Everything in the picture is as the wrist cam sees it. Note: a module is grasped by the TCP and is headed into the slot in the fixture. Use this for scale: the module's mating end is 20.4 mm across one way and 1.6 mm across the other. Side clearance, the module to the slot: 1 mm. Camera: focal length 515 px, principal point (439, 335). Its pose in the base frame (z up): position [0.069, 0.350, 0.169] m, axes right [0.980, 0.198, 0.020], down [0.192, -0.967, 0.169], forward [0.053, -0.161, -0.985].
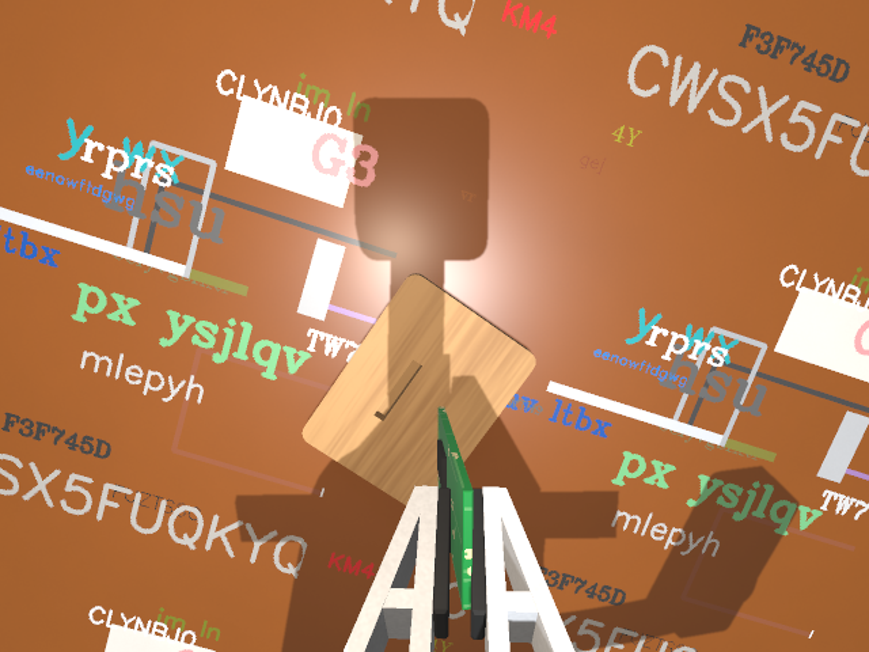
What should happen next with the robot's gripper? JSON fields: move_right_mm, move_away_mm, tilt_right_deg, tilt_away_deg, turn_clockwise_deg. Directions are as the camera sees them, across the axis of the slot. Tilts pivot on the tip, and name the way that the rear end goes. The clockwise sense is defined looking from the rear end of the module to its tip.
{"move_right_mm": -13.1, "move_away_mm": -1.2, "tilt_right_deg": -4, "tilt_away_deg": 1, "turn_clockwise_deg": 35}
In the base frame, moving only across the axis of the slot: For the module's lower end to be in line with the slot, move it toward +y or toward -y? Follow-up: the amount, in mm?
-y, 0.4 mm
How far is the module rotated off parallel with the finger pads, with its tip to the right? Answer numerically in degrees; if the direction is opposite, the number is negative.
-8
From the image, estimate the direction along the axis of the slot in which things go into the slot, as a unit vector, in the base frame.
[0.00, 0.00, -1.00]
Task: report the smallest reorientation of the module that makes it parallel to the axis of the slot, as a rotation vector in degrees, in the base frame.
[1, -4, 0]
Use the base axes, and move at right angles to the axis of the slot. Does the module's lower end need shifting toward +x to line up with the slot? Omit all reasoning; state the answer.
no
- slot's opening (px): (398, 390)
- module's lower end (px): (441, 447)
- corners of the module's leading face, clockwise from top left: (437, 406), (444, 406), (444, 486), (438, 487)
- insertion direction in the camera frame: [-0.02, -0.17, 0.99]
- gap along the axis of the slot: 42.4 mm
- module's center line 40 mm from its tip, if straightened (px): (446, 539)
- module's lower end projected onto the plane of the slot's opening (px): (438, 397)
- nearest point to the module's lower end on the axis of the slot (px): (387, 439)
